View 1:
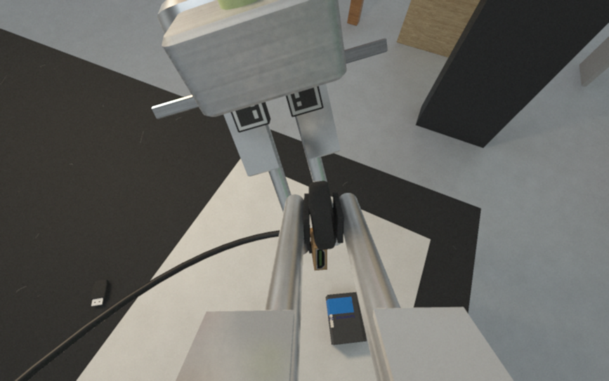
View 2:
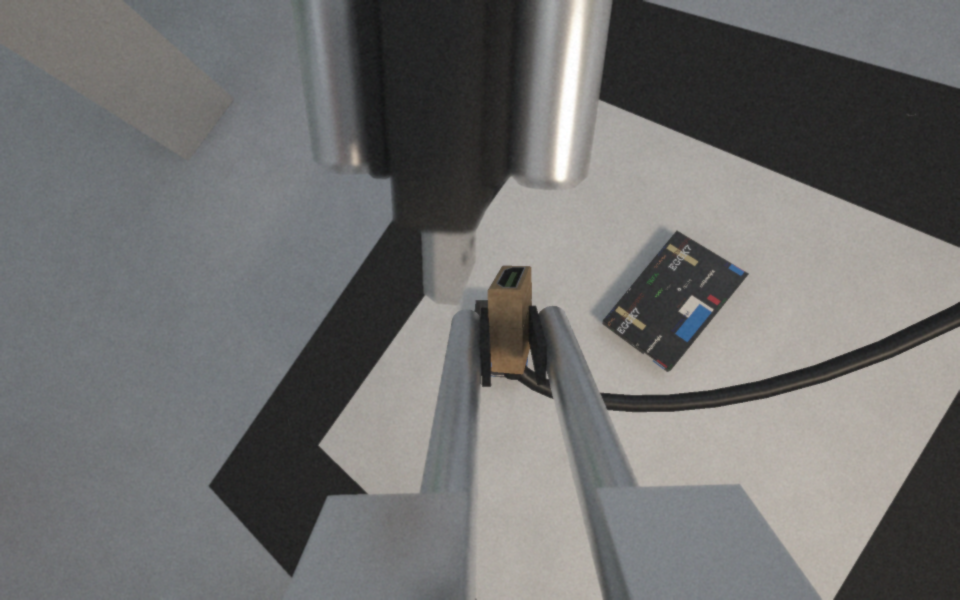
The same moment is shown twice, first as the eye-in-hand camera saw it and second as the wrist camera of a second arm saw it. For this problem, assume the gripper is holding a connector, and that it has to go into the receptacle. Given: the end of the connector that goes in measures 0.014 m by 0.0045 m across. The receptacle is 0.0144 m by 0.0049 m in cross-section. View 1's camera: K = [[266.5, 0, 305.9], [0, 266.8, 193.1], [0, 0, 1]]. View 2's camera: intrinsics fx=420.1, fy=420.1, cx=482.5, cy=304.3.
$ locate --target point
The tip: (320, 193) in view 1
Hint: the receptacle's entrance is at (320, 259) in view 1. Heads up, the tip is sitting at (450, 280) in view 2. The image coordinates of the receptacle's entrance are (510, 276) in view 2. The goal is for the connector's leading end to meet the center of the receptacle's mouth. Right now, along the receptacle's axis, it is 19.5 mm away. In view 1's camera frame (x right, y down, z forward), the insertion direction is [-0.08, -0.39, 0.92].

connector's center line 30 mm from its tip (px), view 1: (323, 225)
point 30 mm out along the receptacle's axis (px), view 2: (507, 154)
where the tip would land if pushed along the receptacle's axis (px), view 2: (462, 404)
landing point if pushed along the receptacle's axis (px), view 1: (315, 179)

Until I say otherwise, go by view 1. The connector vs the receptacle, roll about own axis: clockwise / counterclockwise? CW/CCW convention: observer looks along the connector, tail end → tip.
counterclockwise

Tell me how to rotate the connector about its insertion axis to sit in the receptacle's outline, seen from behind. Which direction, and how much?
Clockwise, 7 degrees

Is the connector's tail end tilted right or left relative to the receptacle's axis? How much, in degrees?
left, 5°

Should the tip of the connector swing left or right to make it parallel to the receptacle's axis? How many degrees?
left, 5°

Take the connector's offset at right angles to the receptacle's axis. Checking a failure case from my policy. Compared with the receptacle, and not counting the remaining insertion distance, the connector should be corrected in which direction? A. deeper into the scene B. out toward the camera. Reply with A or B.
A

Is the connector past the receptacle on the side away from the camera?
No

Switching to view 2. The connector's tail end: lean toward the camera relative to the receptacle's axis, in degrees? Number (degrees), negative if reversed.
+1
